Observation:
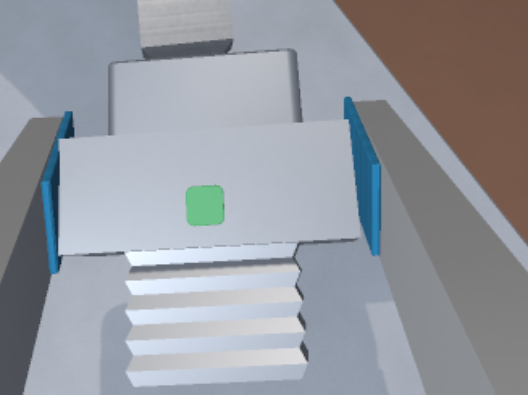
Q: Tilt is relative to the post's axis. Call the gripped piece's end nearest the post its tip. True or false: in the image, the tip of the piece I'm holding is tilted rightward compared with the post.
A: True
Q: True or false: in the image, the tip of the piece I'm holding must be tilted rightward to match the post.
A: False
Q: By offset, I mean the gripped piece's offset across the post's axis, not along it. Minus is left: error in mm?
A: 2.5 mm
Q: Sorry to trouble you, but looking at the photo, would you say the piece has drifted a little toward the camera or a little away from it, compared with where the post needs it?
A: toward
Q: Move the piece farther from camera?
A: Yes
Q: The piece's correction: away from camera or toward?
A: Away from the camera.
